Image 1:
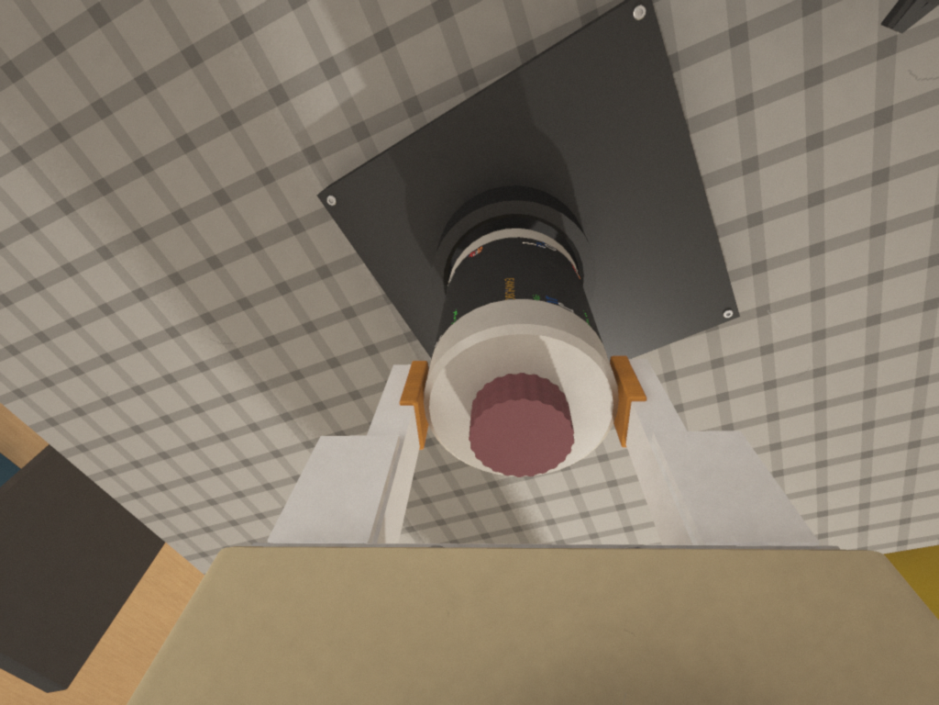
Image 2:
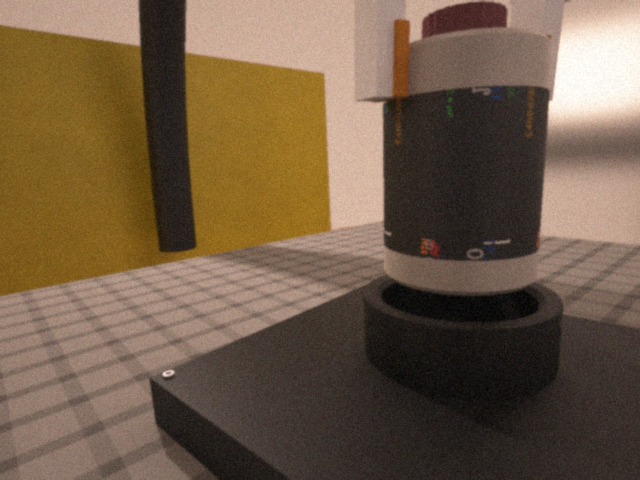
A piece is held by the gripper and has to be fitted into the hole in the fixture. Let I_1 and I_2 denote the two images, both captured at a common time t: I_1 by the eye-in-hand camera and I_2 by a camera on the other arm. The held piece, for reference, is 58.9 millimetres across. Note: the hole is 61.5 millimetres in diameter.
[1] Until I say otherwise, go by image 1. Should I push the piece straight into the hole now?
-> Yes. It's lined up and straight, so slide it straight in.
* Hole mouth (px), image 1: (512, 283)
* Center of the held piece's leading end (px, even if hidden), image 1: (513, 290)
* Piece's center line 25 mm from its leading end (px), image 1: (514, 317)
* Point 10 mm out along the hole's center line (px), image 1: (513, 293)
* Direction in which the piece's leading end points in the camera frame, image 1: [0.06, -0.54, 0.84]
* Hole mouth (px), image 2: (455, 291)
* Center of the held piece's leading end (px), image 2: (456, 273)
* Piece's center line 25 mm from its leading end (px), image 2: (457, 213)
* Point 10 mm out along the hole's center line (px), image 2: (456, 268)
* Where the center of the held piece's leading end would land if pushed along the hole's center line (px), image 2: (455, 291)
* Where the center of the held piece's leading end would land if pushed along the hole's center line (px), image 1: (512, 283)
